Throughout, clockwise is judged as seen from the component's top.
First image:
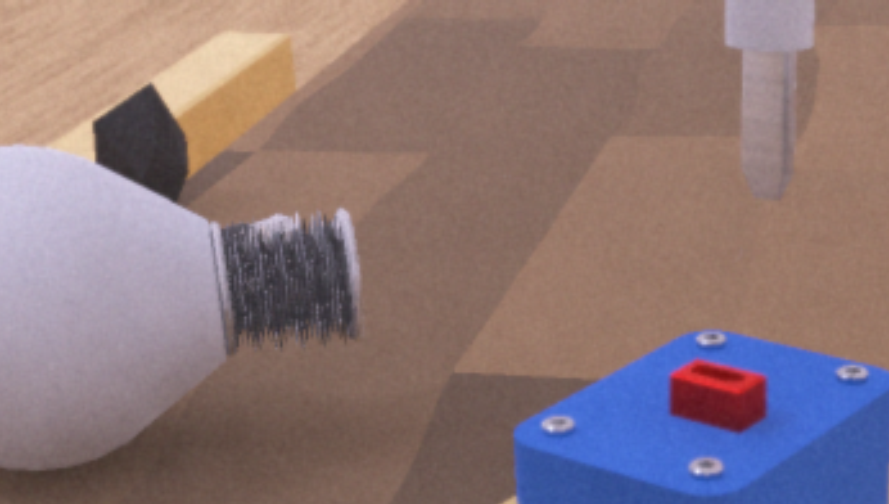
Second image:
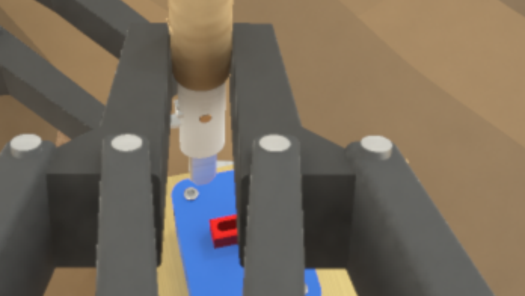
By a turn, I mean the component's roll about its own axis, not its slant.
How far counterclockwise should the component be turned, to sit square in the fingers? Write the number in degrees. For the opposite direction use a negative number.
-12
